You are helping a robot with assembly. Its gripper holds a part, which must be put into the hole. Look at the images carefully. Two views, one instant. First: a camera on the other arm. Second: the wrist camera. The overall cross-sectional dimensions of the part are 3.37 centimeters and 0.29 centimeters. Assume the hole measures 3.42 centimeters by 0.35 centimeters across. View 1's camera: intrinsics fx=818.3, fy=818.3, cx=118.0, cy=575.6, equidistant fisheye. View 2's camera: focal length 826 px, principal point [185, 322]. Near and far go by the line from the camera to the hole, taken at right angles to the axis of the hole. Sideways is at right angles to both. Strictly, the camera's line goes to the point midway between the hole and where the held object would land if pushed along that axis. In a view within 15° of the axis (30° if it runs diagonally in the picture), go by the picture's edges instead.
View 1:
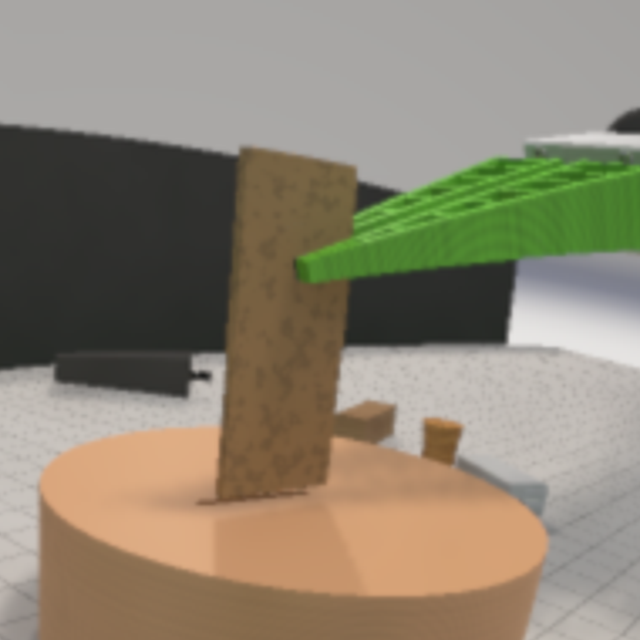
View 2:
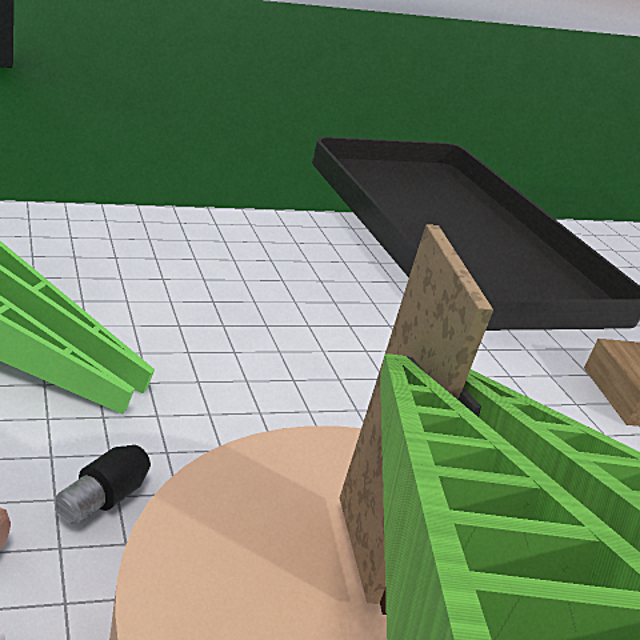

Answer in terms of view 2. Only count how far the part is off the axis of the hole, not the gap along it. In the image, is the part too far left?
Yes

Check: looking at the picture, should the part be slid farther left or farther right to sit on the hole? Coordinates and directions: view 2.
Farther right

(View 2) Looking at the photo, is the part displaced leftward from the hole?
Yes

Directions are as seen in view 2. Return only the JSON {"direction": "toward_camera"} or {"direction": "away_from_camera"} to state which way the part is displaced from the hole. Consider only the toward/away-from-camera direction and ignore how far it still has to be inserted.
{"direction": "toward_camera"}

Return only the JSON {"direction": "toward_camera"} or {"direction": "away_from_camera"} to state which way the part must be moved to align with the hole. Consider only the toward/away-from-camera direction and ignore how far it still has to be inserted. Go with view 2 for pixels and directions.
{"direction": "away_from_camera"}

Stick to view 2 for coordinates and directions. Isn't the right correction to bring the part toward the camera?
No

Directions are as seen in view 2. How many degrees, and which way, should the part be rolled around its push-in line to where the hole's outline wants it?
4° clockwise.

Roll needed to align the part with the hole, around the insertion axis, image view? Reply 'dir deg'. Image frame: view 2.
cw 4

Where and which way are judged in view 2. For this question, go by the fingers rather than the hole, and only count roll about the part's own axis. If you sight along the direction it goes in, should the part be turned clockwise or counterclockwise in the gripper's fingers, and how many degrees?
Clockwise, 4 degrees

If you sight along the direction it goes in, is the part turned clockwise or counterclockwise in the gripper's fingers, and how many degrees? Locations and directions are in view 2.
Counterclockwise, 4 degrees

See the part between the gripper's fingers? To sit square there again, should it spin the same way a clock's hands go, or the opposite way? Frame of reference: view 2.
It should spin the same way as a clock's hands, by 4°.
